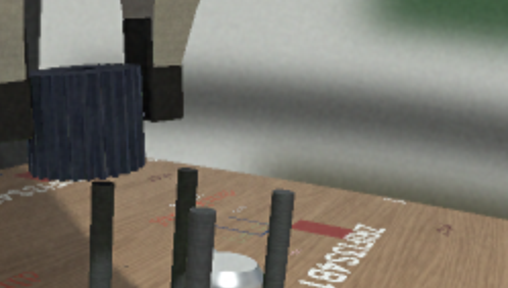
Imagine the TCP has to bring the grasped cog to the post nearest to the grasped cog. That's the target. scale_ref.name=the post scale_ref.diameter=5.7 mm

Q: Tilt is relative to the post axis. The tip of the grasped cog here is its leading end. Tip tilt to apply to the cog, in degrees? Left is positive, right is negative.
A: +5.9°
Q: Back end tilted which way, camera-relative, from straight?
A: Toward the camera.
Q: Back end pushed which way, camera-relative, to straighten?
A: Away from the camera.
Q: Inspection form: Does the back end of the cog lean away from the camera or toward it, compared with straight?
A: The back end leans 2.3° toward the camera.
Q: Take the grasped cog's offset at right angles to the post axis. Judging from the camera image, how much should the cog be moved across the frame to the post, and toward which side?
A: 3.9 mm toward the right
